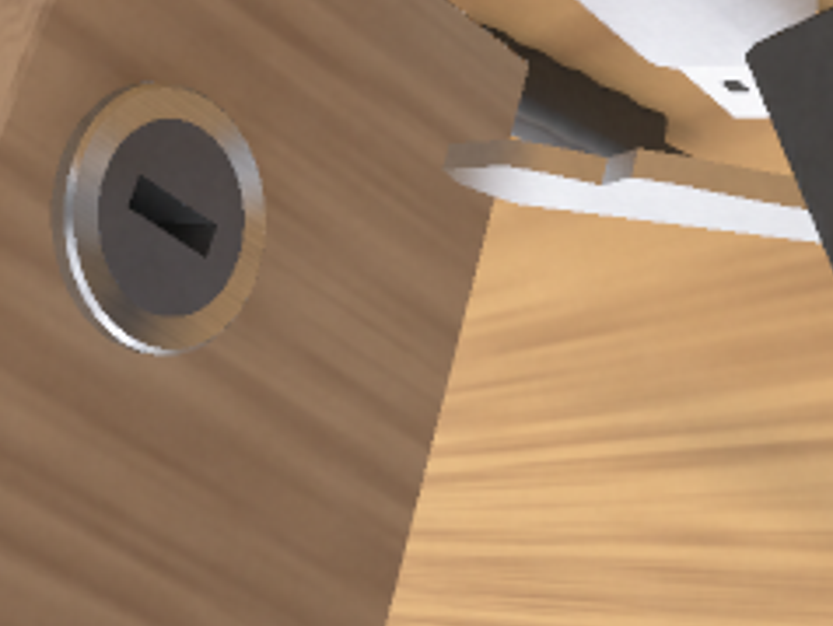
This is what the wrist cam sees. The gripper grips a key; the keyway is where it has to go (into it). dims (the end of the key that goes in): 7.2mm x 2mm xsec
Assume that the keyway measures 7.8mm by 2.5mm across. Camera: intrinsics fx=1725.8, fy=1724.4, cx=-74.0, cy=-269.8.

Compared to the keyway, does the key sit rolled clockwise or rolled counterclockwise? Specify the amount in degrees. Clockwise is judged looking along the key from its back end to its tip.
Counterclockwise, 1°
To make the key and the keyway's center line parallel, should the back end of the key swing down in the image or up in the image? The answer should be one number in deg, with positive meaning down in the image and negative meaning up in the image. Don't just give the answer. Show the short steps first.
Tip at [453, 163]
20 mm back along its center line: [738, 195]
If it were straight, that would be at [713, 165]
The difference has a component of 28.7 px down in the image
At about 16.86 px/mm, that's 28.7 / 16.86 = 1.7 mm
Its back end leans asin(1.7 / 20) = 5° that way, so its tip points up in the image
=> -5
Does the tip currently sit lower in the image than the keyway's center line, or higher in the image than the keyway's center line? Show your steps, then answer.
Tip at [453, 163], keyway at [172, 216]
Gap along the axis ≈ 9.3 mm
Pushed straight in, it lands at [355, 162]
Its miss has a component of 59.1 px up in the image
Scale that way ≈ 14.38 px/mm
Offset = 59.1 / 14.38 = 4.1 mm
=> Higher
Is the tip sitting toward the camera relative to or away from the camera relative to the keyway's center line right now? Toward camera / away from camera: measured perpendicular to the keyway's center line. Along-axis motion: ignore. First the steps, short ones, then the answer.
Tip at [453, 163], keyway at [172, 216]
Gap along the axis ≈ 9.3 mm
Pushed straight in, it lands at [355, 162]
Its miss has a component of 183.7 px away from the camera
Scale that way ≈ 10.21 px/mm
Offset = 183.7 / 10.21 = 18.0 mm
=> Away
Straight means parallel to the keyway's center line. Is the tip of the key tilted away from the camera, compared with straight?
No
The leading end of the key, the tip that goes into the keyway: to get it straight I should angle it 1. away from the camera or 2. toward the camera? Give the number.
1
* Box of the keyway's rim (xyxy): [127, 173, 216, 258]
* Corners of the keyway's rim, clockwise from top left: [139, 173], [216, 225], [205, 258], [127, 207]
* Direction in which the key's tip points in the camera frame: [-0.65, 0.09, 0.76]
